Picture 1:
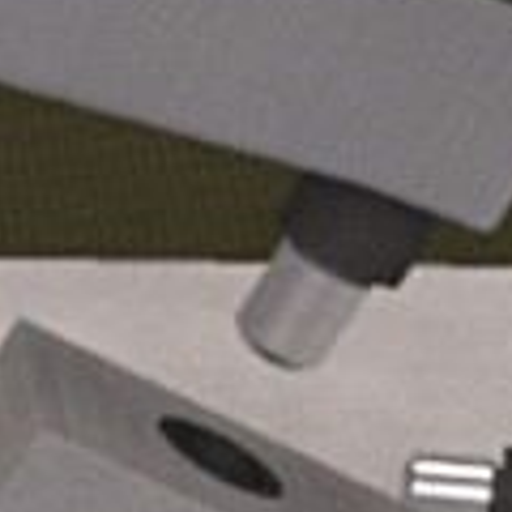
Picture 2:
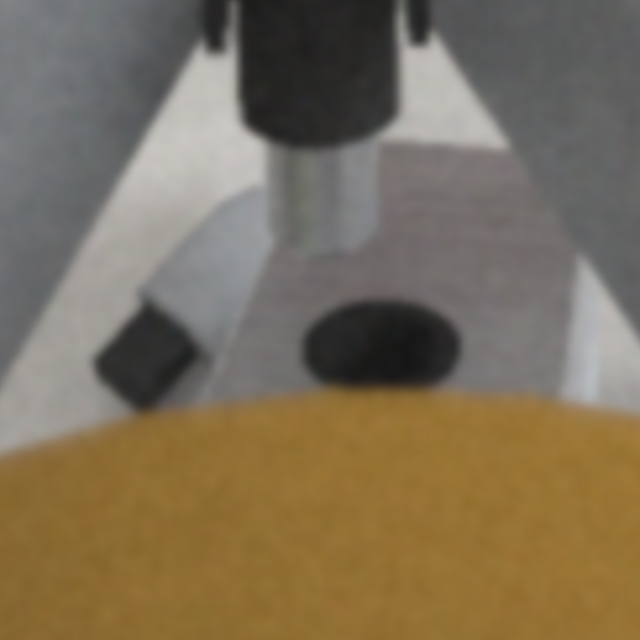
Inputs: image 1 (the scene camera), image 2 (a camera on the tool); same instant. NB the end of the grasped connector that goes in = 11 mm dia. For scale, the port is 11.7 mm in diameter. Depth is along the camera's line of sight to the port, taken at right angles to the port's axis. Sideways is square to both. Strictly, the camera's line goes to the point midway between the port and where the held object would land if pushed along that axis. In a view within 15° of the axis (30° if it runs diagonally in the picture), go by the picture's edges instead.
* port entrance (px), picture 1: (220, 457)
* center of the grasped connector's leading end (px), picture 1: (269, 352)
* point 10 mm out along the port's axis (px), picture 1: (268, 385)
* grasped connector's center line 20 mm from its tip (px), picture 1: (366, 205)
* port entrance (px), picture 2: (381, 347)
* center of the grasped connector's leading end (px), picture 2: (323, 236)
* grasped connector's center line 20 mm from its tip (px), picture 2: (317, 50)
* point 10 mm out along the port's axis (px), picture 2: (379, 258)
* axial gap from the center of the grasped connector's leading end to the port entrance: 11.9 mm
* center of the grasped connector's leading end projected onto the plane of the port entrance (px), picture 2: (326, 342)
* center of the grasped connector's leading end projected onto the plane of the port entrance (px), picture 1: (214, 437)
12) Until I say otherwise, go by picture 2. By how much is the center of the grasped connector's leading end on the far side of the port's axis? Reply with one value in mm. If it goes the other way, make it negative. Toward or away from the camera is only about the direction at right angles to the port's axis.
1.1
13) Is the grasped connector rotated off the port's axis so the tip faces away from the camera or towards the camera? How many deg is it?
0°
